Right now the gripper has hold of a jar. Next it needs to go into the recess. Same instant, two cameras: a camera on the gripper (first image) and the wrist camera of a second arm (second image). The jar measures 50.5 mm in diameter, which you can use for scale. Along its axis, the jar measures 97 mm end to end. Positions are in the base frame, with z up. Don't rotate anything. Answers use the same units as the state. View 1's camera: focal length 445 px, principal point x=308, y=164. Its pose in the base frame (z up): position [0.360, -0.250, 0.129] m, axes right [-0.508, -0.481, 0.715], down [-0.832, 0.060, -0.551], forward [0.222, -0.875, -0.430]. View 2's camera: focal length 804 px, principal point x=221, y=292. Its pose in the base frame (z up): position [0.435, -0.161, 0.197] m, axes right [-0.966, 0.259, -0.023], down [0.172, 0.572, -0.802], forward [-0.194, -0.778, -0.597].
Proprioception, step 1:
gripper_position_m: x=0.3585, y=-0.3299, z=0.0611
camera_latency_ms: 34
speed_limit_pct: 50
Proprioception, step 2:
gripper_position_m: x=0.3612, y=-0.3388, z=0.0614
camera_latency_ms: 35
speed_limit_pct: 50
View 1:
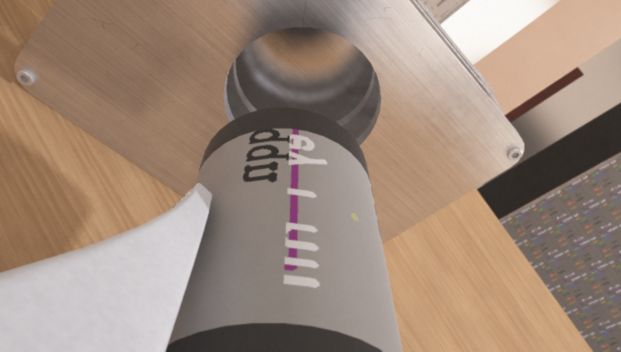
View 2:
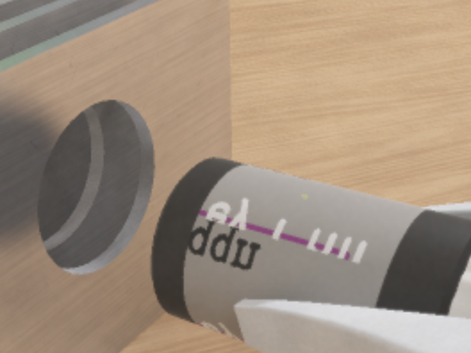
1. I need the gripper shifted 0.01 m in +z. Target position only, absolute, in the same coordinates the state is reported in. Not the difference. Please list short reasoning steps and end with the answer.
Now at x=0.3612, y=-0.3388, z=0.0614
Move by x=0.0000, y=0.0000, z=0.0100
x: 0.3612 + 0.0000 = 0.3612
y: -0.3388 + 0.0000 = -0.3388
z: 0.0614 + 0.0100 = 0.0714
Answer: x=0.3612, y=-0.3388, z=0.0714
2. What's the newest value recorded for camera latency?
35 ms
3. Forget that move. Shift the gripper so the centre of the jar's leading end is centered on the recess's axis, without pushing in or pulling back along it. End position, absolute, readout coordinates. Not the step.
x=0.3614, y=-0.3387, z=0.0677
